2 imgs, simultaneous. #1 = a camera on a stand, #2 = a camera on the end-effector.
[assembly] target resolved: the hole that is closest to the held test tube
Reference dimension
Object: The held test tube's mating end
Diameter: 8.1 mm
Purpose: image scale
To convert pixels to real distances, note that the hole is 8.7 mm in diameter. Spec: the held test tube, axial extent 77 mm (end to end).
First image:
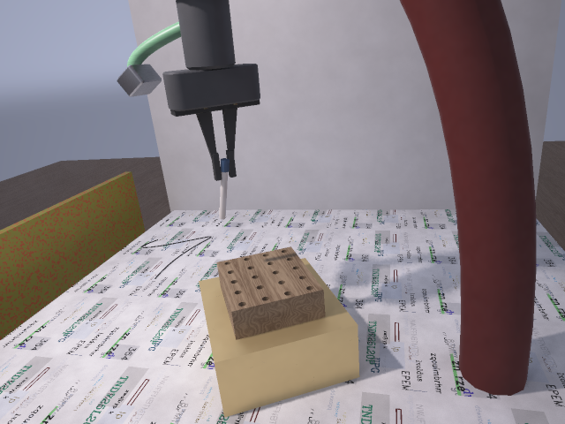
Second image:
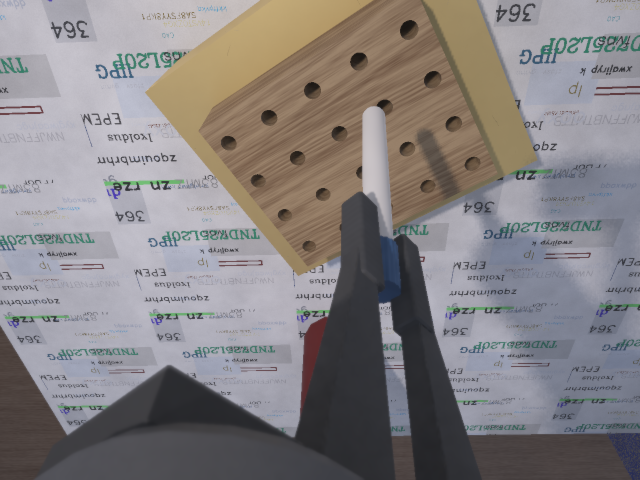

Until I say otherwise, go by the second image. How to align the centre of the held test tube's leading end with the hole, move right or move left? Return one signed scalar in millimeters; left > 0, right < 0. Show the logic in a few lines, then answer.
Tip at (373, 115), hole at (359, 61)
Gap along the axis ≈ 76.4 mm
Pushed straight in, it lands at (360, 60)
Its miss has a component of 1.2 px right
Scale that way ≈ 2.03 px/mm
Offset = 1.2 / 2.03 = 0.6 mm
Answer: 0.6
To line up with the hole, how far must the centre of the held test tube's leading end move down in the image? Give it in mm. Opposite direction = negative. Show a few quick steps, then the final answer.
Tip at (373, 115), hole at (359, 61)
Gap along the axis ≈ 76.4 mm
Pushed straight in, it lands at (360, 60)
Its miss has a component of 0.7 px up in the image
Scale that way ≈ 2.12 px/mm
Offset = 0.7 / 2.12 = 0.3 mm
Answer: 0.3
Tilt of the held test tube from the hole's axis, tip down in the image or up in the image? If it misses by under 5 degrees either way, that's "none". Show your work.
Tip at (373, 115)
30 mm back along its center line: (375, 168)
If it were straight, that would be at (382, 150)
The difference has a component of 19.8 px down in the image
At about 3.0 px/mm, that's 19.8 / 3.0 = 6.6 mm
Its back end leans asin(6.6 / 30) = 13° that way, so its tip points up in the image
Answer: Up
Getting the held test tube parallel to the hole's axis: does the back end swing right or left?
Right
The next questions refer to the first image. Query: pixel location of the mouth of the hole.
(230, 272)
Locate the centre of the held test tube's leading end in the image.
(222, 218)
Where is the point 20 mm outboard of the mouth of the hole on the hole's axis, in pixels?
(228, 258)
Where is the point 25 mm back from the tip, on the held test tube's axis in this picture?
(223, 200)
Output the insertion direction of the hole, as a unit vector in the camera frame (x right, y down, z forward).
[0.09, 0.93, 0.35]
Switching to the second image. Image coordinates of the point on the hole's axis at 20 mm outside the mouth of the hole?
(361, 72)
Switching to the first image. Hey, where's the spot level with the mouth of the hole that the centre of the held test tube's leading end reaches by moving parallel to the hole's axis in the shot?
(230, 271)
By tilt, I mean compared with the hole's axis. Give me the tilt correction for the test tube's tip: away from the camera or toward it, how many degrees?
Toward the camera, 8°
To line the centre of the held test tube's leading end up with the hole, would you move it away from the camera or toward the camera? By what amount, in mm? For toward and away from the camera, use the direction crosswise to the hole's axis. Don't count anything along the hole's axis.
0.7 mm toward
